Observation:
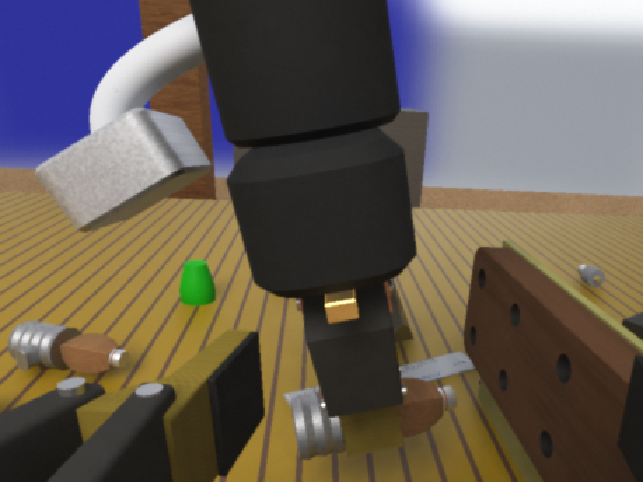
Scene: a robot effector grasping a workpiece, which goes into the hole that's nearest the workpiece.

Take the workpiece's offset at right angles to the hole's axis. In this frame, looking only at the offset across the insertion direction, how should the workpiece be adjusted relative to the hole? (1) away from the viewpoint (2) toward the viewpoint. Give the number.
1
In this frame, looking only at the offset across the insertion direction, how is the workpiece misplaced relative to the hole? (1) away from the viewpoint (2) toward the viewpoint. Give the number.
2
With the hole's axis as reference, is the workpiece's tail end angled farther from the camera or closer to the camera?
Closer
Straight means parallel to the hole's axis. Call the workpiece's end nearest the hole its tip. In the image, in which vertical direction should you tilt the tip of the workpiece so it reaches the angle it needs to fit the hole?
Down
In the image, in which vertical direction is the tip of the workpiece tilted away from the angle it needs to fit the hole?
Up
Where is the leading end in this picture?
(452, 397)
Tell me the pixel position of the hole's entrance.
(503, 380)
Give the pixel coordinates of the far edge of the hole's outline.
(499, 380)
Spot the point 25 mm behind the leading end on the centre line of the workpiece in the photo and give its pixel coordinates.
(402, 407)
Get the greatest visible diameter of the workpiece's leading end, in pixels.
22
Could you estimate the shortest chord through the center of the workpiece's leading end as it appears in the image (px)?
7
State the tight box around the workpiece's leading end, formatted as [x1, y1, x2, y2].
[448, 386, 456, 407]
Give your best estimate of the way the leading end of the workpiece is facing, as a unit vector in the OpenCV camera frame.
[0.96, -0.14, 0.24]
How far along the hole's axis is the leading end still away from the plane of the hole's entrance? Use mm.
28.9 mm
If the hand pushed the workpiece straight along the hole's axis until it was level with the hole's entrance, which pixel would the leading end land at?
(509, 395)
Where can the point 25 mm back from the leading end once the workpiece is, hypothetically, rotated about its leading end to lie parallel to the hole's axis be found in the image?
(401, 398)
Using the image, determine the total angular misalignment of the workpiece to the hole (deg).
10
